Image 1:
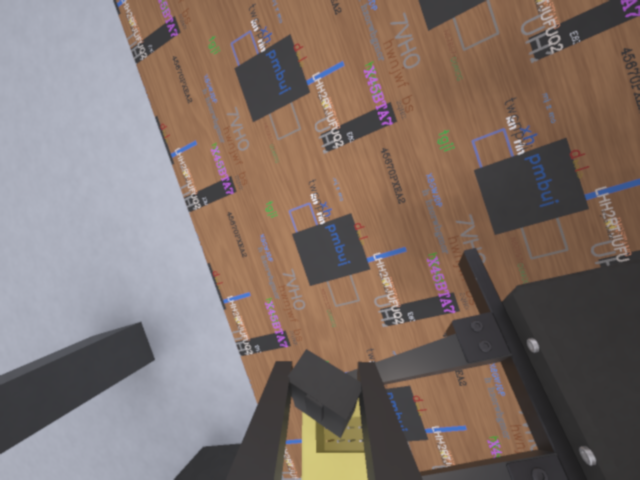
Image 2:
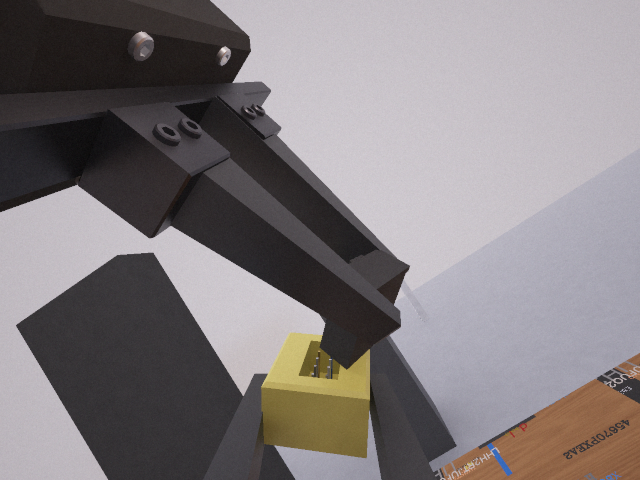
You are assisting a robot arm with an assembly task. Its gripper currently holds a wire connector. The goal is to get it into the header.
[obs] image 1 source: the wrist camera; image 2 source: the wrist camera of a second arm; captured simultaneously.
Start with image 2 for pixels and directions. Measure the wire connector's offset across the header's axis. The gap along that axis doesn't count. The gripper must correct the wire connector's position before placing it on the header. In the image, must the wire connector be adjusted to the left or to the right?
To the left
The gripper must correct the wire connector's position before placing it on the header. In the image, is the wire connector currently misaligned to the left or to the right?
To the right
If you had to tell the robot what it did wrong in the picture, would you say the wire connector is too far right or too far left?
I'd say it's too far right.
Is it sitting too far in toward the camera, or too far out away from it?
Too far out away from it
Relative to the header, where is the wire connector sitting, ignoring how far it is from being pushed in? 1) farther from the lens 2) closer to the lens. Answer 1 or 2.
1
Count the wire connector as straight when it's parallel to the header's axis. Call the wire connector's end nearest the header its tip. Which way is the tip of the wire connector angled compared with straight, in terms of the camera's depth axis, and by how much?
Away from the camera, 16.7°
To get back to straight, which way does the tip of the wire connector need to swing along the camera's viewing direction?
Toward the camera
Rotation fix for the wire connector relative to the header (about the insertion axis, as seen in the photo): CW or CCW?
CCW
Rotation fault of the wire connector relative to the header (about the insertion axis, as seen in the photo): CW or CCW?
CW
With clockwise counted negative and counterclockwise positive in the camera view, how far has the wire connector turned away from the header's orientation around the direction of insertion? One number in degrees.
-31.0°
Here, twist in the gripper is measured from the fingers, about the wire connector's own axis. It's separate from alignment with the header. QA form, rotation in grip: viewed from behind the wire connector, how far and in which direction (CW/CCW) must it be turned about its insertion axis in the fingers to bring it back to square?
31.0° CCW
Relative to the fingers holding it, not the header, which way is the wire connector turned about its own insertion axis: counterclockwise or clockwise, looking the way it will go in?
Clockwise
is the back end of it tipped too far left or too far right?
right
